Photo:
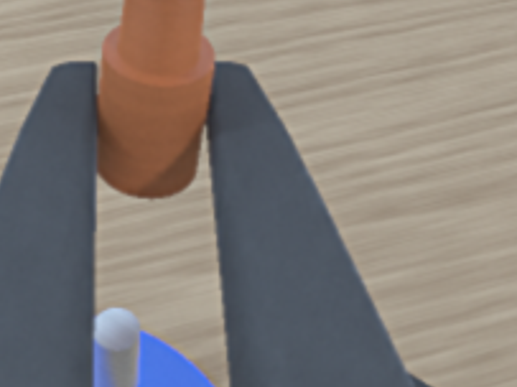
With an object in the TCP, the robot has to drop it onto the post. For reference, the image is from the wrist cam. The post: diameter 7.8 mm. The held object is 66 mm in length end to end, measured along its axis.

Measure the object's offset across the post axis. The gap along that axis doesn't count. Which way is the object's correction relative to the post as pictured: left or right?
Left
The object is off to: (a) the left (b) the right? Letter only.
b
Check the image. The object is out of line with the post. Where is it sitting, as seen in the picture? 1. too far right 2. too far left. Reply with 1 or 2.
1
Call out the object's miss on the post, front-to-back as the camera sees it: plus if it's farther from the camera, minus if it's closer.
+12 mm
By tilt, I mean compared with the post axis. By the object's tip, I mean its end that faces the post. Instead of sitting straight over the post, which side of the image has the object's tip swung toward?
Left
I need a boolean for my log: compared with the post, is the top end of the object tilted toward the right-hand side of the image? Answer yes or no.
yes
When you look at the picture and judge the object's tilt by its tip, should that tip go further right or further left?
The tip should go further right.
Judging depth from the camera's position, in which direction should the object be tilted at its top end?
Toward the camera's position
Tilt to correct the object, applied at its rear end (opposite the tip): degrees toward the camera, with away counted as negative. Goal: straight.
4.3°
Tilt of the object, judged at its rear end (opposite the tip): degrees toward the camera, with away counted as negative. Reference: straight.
-4.3°
